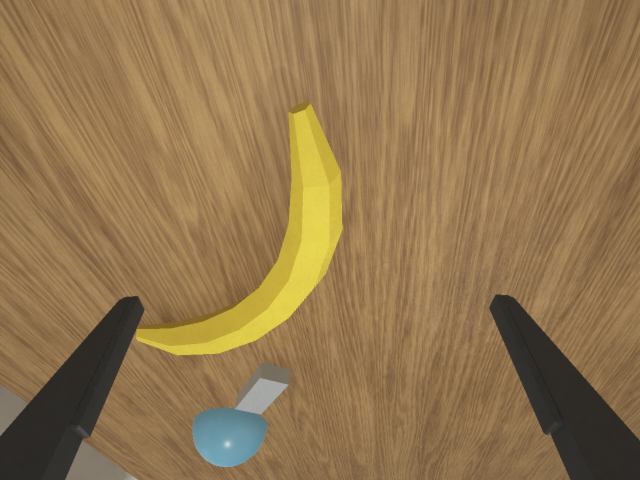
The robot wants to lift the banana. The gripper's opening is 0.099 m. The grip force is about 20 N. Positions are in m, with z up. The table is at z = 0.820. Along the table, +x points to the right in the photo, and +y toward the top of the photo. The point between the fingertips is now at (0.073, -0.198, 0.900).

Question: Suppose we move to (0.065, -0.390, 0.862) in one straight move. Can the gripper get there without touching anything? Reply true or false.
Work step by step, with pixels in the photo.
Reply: Path of the gripper's tip: (317, 301) to (306, 432)
Height above the table: 0.080 m to 0.042 m
Nothing is in the way.
Answer: true
